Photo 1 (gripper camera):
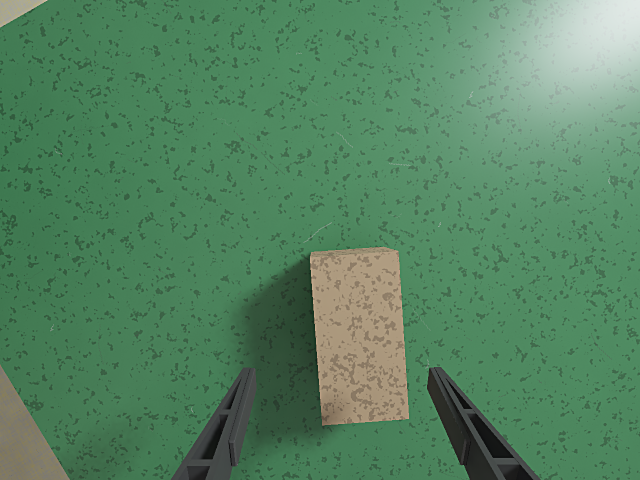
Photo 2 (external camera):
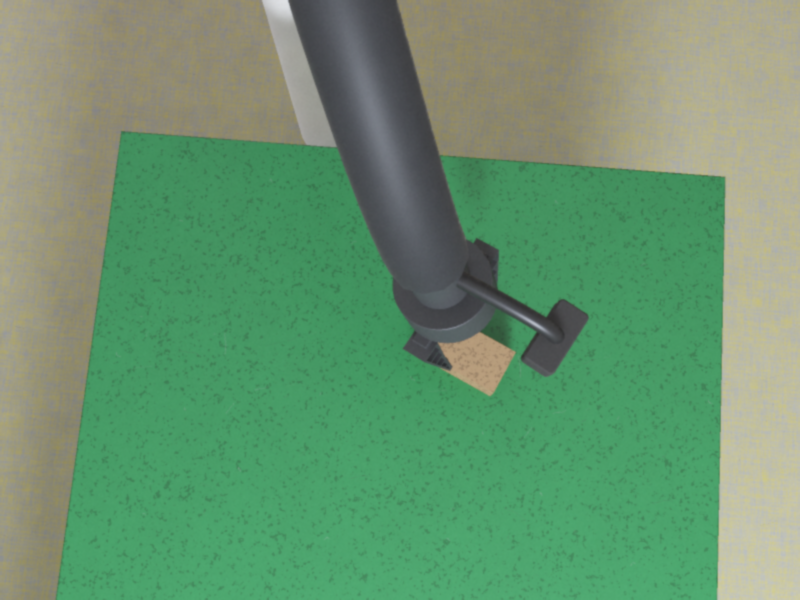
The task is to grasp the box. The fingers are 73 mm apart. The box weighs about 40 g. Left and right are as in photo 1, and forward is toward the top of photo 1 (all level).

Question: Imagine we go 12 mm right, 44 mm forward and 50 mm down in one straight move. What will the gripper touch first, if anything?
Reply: Nothing
